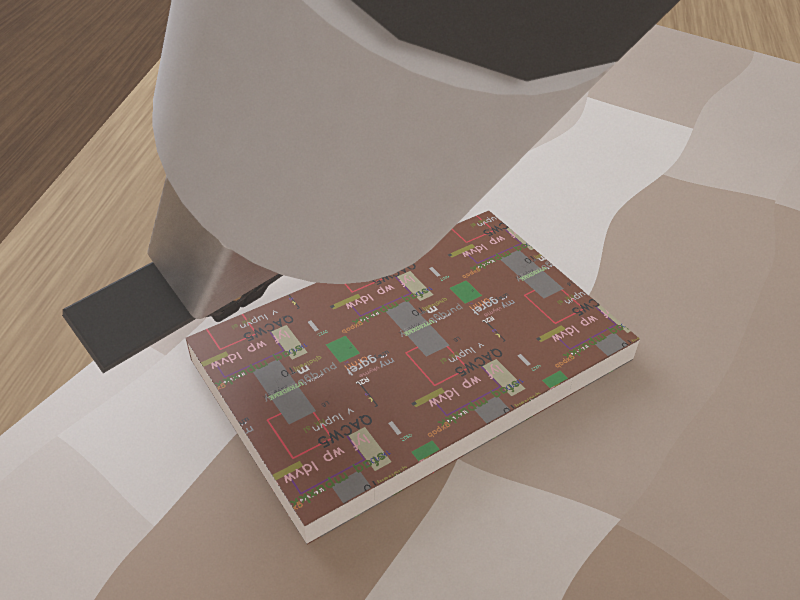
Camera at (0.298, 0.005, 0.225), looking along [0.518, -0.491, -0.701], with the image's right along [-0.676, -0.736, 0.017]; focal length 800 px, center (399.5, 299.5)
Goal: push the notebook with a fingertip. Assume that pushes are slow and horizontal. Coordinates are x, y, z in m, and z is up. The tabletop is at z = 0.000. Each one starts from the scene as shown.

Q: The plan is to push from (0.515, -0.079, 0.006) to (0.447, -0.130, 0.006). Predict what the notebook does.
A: It slides, and turns counterclockwise by about 10° (seen from above).

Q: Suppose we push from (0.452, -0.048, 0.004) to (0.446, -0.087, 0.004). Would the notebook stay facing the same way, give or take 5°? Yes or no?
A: Yes
